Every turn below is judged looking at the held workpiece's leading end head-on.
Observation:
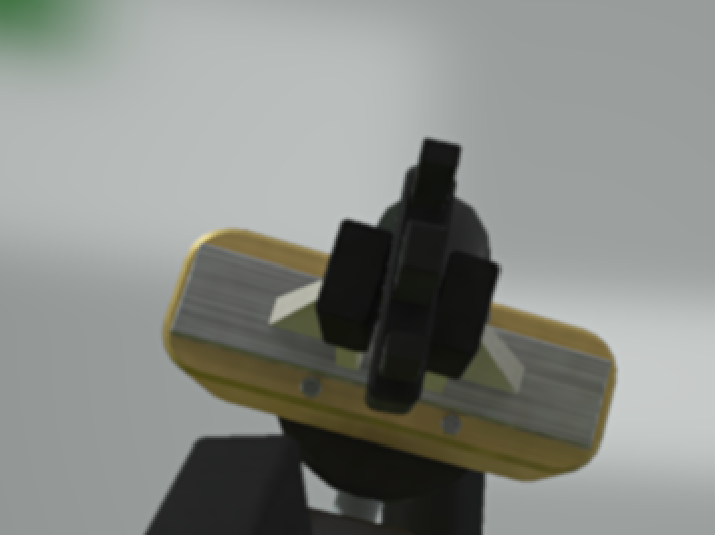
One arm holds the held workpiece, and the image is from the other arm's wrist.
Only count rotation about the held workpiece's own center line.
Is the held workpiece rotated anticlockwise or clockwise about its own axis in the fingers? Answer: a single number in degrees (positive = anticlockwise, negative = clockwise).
6
